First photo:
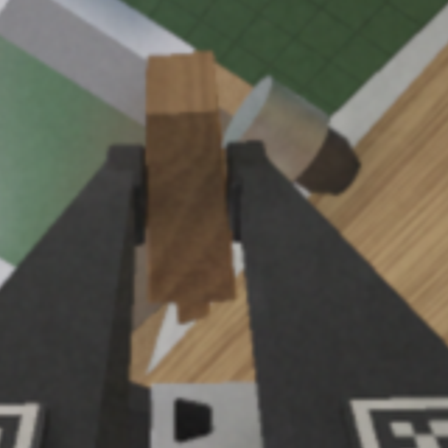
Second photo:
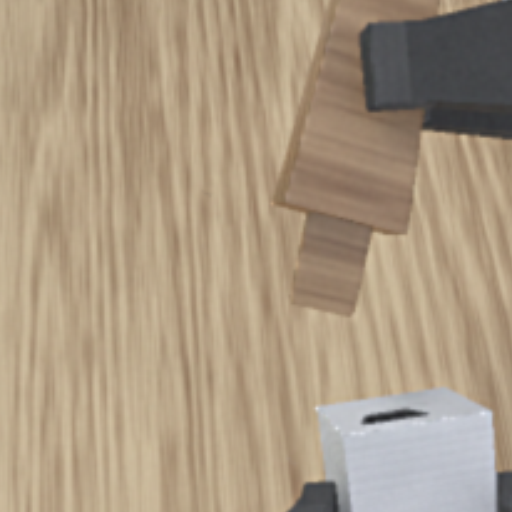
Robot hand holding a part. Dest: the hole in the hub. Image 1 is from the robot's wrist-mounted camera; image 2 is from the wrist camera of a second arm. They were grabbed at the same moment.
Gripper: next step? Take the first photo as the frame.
Tilt the part's back end 19° to the far side, pivoting on its tip. Move the part 0.09 cm left and 1.38 cm to the near side. Then guide it straight in.
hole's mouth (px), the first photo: (193, 419)
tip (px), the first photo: (193, 303)
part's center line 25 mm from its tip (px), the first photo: (189, 241)
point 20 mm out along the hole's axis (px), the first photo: (191, 357)
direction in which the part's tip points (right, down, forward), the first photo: [0.08, 0.69, 0.72]
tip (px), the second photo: (318, 309)
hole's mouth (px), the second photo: (391, 415)
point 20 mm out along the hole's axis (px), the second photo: (382, 329)
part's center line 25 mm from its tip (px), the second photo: (343, 191)
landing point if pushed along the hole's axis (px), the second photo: (332, 424)
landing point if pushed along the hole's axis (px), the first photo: (195, 383)
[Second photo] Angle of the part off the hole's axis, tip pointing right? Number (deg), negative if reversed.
-19
